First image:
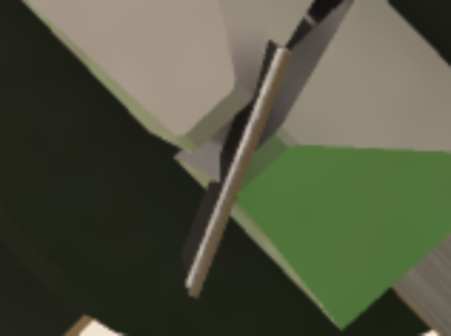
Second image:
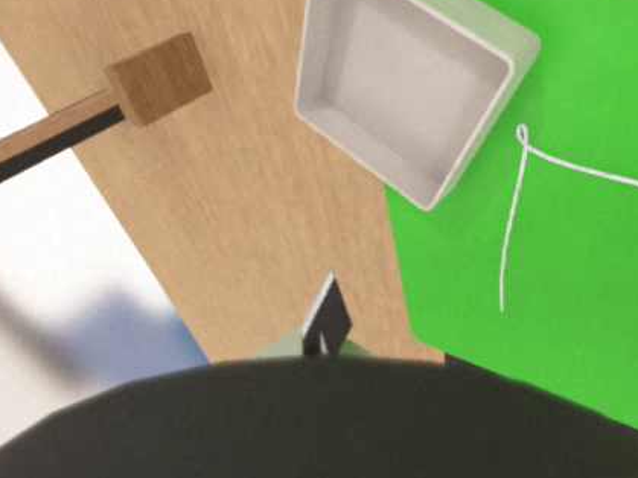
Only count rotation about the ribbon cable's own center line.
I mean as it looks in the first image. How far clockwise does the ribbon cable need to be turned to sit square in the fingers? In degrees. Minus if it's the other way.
25
